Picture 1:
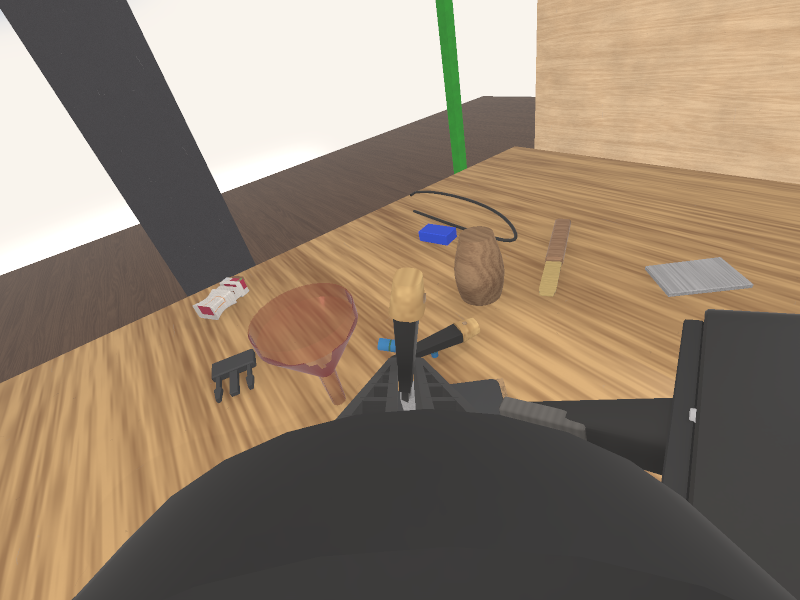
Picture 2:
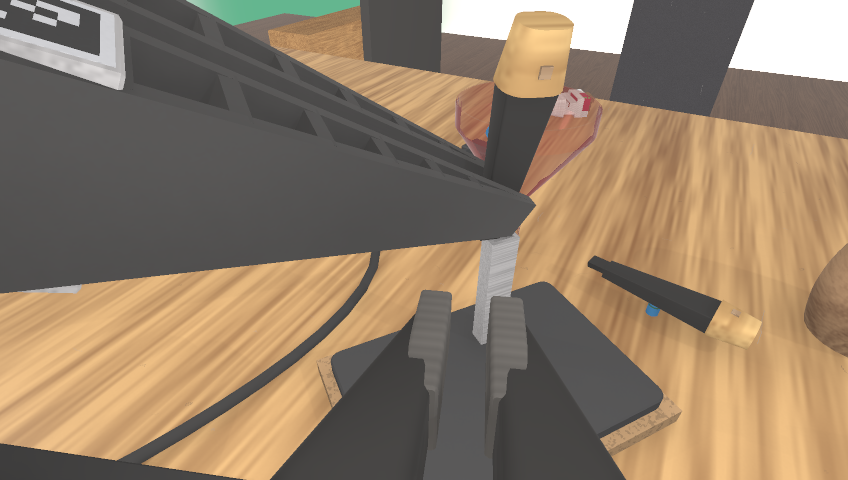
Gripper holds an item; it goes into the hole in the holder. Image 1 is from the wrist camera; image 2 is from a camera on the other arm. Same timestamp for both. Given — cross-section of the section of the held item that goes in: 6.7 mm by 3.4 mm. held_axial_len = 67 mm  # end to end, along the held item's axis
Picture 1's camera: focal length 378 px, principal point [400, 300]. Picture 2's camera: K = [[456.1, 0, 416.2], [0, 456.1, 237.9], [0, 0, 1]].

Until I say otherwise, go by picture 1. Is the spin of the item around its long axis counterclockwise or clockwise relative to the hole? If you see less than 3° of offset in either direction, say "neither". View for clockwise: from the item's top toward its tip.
Clockwise

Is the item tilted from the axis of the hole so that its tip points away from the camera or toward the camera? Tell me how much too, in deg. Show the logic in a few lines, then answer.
Tip at [406, 396]
50 mm back along its center line: [407, 312]
If it were straight, that would be at [382, 313]
The difference has a component of 3.6 px toward the camera
At about 1.59 px/mm, that's 3.6 / 1.59 = 2.3 mm
Its top leans asin(2.3 / 50) = 3° that way, so its tip points away from the camera
=> Away, 3°

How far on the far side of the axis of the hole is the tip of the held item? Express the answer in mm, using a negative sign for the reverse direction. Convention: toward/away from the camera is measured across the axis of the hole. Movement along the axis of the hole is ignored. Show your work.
Picture 1: tip at [406, 396], hole at [407, 390]
Picture 2: tip at [487, 236], hole at [501, 235]
Let g be the gap along the axis, d the offset away from picture 1's camera, and s the offset to the right in picture 1
s ≈ -1.4 mm
In picture 1 it looks -2.8 mm out along the axis: 0.66 g + 0.75 d = -2.8
In picture 2 it looks -4.1 mm across the axis (right is positive): 0.65 d + 0.76 s = -4.1
Solving: g = 1.1 mm, d = -4.7 mm
=> -4.7

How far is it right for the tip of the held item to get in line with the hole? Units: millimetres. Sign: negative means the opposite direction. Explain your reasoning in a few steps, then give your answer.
Tip at [406, 396], hole at [407, 390]
Gap along the axis ≈ 1.2 mm
Pushed straight in, it lands at [406, 398]
Its miss has a component of 2.9 px left
Scale that way ≈ 2.13 px/mm
Offset = 2.9 / 2.13 = 1.4 mm
=> 1.4

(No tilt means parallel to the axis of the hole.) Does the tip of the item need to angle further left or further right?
Further right
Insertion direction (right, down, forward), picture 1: [0.19, 0.79, 0.58]
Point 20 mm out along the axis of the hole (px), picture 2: [508, 181]
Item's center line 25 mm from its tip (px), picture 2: [504, 174]
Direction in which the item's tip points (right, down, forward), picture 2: [-0.07, 0.69, 0.72]
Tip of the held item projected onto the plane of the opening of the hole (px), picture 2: [487, 239]

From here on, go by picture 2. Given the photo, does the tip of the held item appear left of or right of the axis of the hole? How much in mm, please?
Left, 4.2 mm
